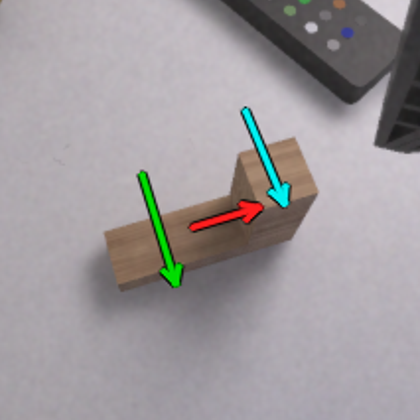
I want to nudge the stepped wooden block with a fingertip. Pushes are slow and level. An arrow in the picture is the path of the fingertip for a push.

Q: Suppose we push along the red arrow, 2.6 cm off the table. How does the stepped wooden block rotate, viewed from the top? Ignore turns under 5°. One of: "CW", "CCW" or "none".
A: none
